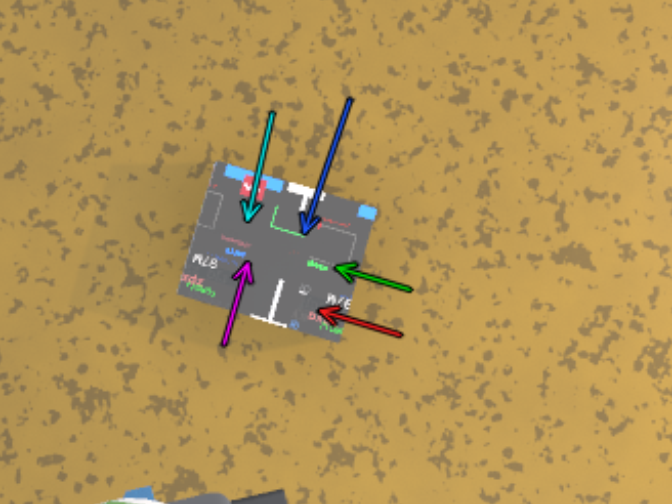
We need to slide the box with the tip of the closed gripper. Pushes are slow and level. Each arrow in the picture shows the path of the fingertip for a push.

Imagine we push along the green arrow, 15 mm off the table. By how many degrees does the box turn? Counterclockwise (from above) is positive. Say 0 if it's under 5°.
0
